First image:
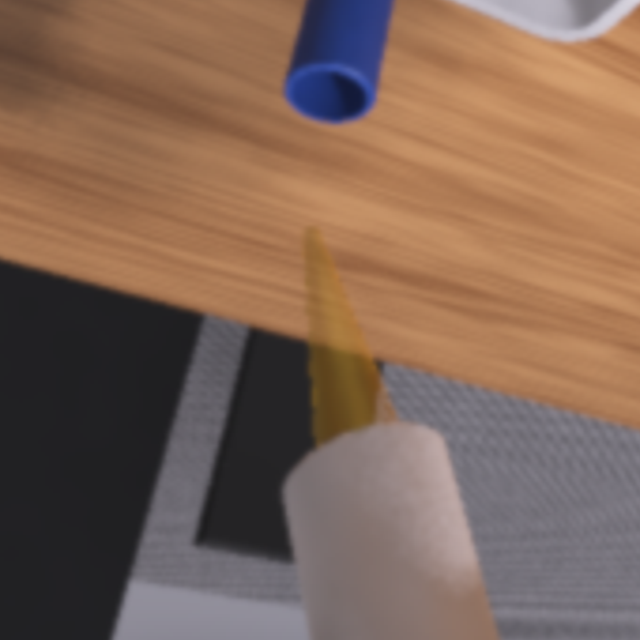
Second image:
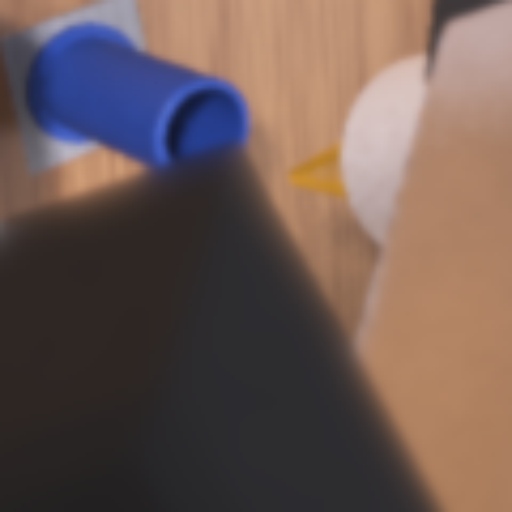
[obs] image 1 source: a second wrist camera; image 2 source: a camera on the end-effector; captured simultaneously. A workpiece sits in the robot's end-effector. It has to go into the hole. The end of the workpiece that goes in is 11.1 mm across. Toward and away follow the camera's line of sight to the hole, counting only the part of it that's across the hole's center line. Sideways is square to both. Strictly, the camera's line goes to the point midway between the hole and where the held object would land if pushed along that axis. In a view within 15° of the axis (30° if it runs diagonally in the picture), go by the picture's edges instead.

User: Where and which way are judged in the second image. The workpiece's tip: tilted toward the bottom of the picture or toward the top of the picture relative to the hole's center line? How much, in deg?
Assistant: 10° down
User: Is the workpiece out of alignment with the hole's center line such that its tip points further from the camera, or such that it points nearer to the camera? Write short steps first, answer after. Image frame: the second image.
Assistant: Tip at (297, 176)
20 mm back along its center line: (365, 166)
If it were straight, that would be at (398, 218)
The difference has a component of 42.4 px nearer to the camera
At about 7.21 px/mm, that's 42.4 / 7.21 = 5.9 mm
Its rear end leans asin(5.9 / 20) = 17° that way, so its tip points further from the camera
Answer: Further
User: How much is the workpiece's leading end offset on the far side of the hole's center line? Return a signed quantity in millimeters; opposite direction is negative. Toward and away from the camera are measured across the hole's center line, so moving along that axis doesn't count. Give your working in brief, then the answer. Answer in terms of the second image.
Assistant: The second image: tip at (297, 176), hole at (205, 132)
The first image: tip at (310, 230), hole at (329, 95)
Let g be the gap along the axis, d the offset away from the second image's camera, and s the offset downward in the second image
s ≈ 0.7 mm
In the second image it looks 12.1 mm out along the axis: 0.53 g + 0.85 d = 12.1
In the first image it looks 19.0 mm out along the axis: 0.76 g + 0.43 d - 0.48 s = 19.0
Solving: g = 26.9 mm, d = -2.5 mm
Answer: -2.5
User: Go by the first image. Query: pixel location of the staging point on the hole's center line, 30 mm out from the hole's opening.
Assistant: (293, 257)
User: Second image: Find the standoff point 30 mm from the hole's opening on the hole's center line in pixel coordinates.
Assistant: (330, 183)
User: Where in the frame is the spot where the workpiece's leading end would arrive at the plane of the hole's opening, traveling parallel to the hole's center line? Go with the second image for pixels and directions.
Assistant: (187, 130)
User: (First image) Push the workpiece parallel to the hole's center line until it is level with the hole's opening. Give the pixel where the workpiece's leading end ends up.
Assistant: (341, 88)
